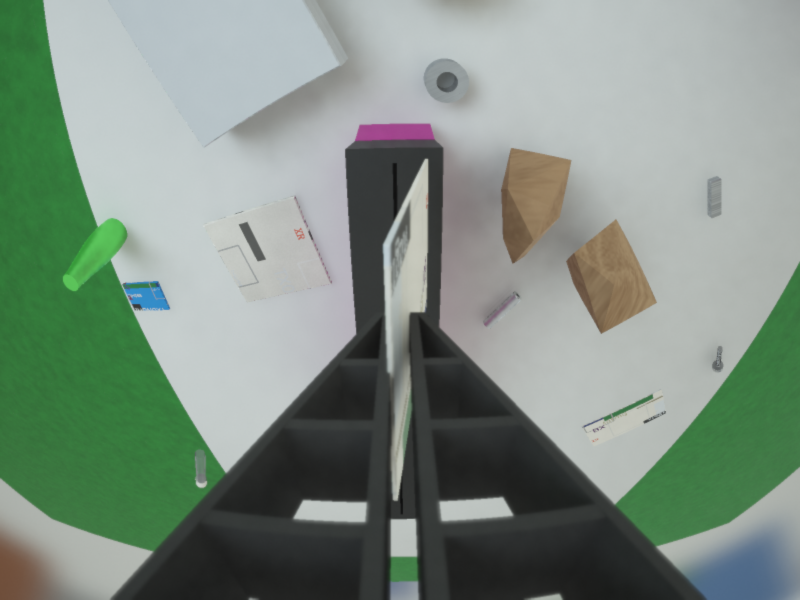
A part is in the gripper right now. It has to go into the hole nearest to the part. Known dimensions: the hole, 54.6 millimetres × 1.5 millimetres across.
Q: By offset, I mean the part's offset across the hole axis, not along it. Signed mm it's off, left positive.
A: -11 mm
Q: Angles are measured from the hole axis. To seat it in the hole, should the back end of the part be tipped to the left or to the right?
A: right
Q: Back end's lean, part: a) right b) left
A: b
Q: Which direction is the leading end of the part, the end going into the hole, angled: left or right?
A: right
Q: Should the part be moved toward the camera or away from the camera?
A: away from the camera
